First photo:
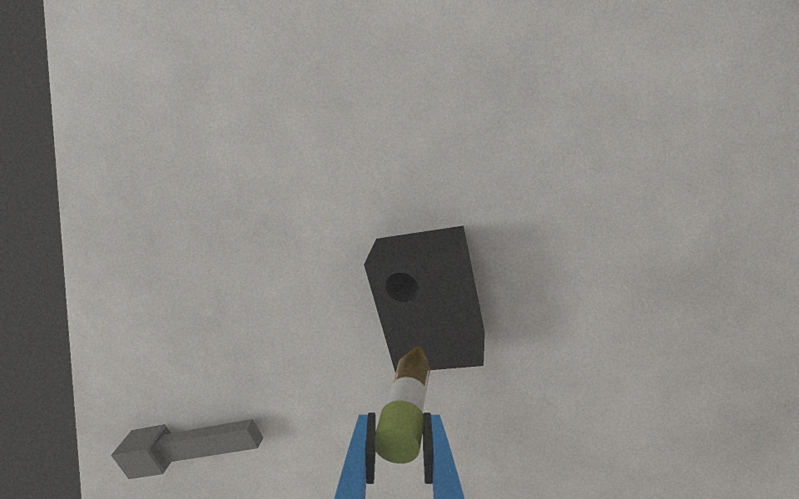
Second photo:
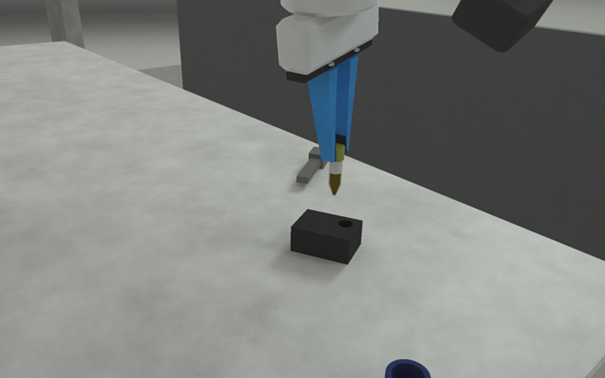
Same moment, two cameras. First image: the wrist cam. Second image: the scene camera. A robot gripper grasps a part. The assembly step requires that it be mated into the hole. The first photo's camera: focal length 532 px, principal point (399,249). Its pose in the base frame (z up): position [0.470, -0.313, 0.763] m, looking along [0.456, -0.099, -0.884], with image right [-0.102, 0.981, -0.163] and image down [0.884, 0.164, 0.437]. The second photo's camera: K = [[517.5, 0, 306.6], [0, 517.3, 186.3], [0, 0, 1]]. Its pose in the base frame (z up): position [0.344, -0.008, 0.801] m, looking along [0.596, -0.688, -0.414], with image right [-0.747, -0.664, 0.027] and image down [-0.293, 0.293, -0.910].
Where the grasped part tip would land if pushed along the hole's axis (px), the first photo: (428,304)
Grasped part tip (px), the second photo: (334,195)
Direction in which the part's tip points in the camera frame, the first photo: [0.17, -0.44, 0.88]
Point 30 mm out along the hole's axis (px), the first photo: (387,331)
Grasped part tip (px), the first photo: (418,349)
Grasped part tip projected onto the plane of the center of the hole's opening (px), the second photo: (332,226)
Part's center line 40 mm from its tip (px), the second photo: (336,150)
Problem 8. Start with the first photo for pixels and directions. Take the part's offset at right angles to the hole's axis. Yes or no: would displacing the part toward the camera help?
Yes
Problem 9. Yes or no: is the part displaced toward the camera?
No
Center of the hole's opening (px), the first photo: (401,287)
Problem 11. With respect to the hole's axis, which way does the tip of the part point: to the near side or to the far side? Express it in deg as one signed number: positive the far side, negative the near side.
0
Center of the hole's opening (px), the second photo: (345,223)
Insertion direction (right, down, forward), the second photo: [-0.03, 0.91, 0.41]
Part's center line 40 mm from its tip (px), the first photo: (398,436)
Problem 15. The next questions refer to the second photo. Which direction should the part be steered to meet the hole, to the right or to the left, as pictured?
It should be steered to the right.
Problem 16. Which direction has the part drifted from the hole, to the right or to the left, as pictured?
It has drifted to the left.
